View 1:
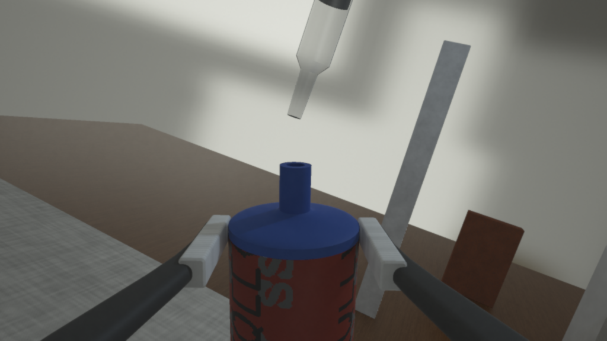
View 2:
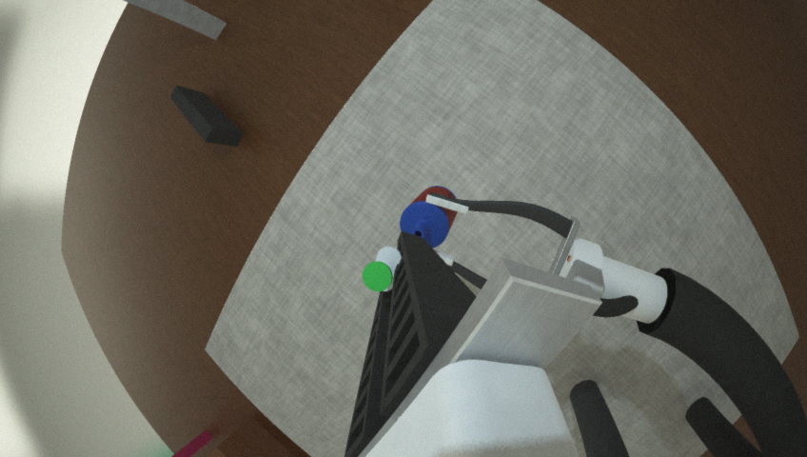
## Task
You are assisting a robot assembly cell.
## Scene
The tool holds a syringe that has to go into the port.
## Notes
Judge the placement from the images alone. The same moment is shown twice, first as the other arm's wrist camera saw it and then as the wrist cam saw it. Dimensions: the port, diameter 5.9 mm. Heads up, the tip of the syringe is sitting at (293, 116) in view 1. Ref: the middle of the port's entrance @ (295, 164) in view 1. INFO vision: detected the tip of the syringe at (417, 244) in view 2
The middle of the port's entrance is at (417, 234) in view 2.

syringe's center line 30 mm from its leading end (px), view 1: (329, 12)
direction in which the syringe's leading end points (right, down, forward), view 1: [-0.33, 0.92, 0.23]
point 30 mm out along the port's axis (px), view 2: (406, 250)
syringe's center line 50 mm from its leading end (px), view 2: (404, 254)
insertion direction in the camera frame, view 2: [0.27, -0.35, 0.90]
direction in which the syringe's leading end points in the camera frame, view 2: [0.17, -0.07, 0.98]
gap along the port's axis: 15.1 mm
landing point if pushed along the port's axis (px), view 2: (422, 236)
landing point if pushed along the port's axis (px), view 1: (292, 167)
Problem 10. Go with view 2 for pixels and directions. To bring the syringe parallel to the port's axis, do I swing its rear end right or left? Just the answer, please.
left
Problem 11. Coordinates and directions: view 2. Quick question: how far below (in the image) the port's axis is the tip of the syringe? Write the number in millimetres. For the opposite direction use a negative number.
+1.6
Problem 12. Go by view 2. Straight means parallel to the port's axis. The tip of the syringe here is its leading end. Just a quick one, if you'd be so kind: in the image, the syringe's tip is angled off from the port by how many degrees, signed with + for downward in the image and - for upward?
+17°
